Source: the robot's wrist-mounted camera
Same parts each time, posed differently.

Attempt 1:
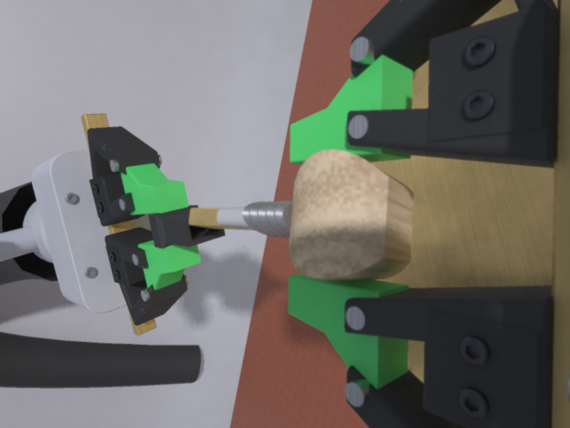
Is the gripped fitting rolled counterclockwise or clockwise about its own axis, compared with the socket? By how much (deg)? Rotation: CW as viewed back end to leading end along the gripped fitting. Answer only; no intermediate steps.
clockwise, 21 degrees
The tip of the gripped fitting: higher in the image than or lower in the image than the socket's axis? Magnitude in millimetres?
higher, 3 mm
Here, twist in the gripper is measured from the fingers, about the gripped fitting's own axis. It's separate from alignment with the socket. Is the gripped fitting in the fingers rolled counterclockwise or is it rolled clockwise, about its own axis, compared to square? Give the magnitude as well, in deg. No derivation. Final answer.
clockwise, 9 degrees
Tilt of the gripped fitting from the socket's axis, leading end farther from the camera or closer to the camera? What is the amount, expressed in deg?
closer, 10 degrees
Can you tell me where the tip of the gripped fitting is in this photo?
(202,218)
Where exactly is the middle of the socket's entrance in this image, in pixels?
(205,228)
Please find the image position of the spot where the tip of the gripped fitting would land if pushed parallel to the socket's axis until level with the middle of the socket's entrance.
(190,217)
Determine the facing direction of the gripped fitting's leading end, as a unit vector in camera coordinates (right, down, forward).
[-0.81, 0.00, 0.58]

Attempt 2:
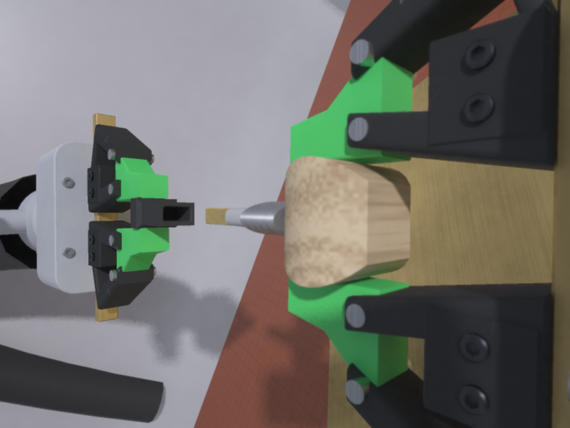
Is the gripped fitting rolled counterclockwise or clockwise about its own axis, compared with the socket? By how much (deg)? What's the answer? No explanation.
0 degrees
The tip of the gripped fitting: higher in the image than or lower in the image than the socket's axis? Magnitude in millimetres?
0 mm
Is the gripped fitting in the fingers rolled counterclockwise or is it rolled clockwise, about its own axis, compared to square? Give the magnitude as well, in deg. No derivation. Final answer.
0 degrees
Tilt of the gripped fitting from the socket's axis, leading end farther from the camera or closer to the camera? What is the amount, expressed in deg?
0 degrees
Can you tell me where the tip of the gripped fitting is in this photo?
(219,215)
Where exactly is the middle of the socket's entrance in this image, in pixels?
(177,214)
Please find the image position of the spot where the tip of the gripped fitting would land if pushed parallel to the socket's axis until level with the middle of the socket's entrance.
(177,214)
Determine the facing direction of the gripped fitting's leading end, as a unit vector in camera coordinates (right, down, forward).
[-0.69, -0.02, 0.72]

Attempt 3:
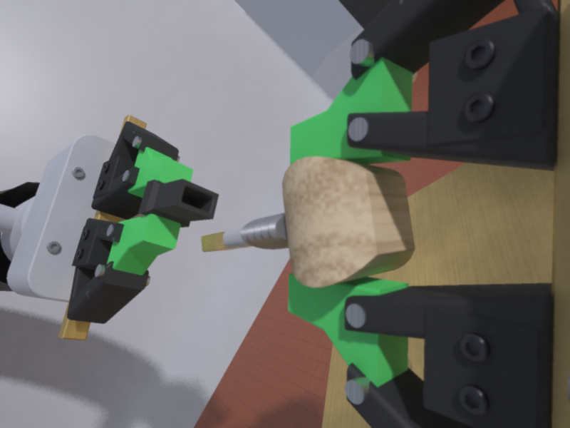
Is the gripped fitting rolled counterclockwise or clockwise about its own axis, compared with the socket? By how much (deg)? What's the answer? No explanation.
counterclockwise, 19 degrees
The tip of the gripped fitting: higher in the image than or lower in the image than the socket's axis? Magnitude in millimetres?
lower, 15 mm
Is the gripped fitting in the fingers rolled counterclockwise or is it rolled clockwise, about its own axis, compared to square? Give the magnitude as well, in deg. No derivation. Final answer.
0 degrees
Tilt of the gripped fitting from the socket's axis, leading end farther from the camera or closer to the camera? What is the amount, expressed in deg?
closer, 2 degrees
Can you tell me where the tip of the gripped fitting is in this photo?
(214,243)
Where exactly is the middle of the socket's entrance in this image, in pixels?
(198,199)
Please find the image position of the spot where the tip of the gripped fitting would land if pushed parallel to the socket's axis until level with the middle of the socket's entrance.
(206,243)
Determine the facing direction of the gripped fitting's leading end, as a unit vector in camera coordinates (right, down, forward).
[-0.72, 0.16, 0.67]

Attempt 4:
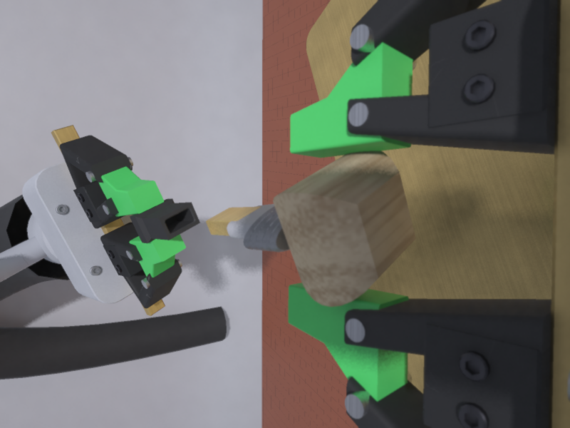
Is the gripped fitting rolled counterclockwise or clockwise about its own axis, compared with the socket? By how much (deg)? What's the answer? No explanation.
0 degrees
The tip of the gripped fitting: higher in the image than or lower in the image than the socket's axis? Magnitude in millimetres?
0 mm
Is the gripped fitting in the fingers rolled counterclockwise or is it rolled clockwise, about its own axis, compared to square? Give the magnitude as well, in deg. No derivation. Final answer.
counterclockwise, 25 degrees
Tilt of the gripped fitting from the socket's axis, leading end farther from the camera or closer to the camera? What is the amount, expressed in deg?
0 degrees
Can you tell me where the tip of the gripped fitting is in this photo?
(220,220)
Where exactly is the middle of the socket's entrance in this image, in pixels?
(180,220)
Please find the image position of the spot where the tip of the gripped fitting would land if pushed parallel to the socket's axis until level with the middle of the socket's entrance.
(180,220)
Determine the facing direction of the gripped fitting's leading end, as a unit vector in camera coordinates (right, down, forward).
[-0.68, 0.01, 0.73]

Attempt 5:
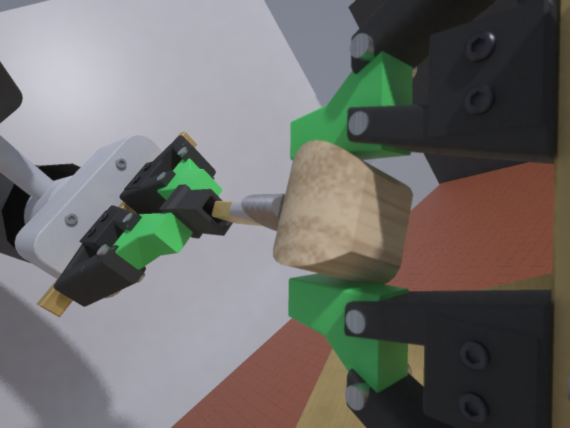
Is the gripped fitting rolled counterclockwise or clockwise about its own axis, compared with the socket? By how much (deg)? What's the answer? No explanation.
counterclockwise, 25 degrees
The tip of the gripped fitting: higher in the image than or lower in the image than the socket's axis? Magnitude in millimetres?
0 mm
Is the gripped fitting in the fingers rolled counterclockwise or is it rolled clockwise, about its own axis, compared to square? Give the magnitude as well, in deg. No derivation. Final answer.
clockwise, 15 degrees
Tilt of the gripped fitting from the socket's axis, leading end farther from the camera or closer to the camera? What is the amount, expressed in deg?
farther, 4 degrees
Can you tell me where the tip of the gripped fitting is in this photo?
(226,212)
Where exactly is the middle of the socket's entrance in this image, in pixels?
(217,212)
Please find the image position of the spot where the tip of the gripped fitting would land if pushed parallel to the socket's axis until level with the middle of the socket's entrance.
(217,212)
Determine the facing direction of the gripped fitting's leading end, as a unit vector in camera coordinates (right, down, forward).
[-0.64, -0.03, 0.77]
